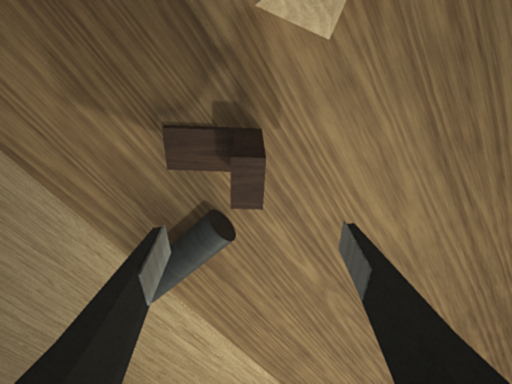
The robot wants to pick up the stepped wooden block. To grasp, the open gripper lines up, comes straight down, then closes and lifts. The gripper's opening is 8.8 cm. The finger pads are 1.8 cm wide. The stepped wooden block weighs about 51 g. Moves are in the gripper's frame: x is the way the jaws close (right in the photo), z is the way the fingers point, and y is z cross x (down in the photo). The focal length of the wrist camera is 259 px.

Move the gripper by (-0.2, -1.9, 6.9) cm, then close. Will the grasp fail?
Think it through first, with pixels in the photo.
Open fingertips: (188, 156) and (311, 153)
Their height above the table: 5.0 cm
Way in: clear.
The fingers overlap it by 2.3 cm from their tips.
Width at the pads: 2.2 cm
Once gripped, the pads press on it head-on.
Weight: about 51 g
Center of mass: (234, 159), 1.8 cm horizontally from the middle of where it's gripped
The pads can hold that.
Answer: No.
